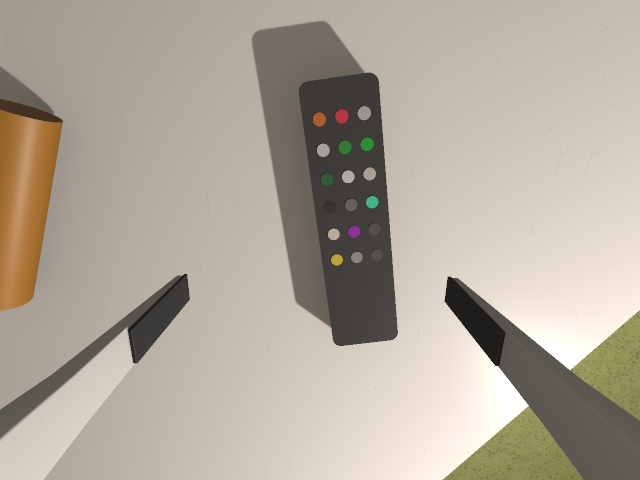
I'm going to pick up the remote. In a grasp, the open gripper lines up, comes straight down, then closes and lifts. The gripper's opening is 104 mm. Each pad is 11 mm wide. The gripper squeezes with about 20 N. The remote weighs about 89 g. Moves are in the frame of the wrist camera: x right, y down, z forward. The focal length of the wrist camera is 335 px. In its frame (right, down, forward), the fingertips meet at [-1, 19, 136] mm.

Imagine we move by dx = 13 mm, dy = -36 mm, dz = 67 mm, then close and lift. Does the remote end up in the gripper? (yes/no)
yes
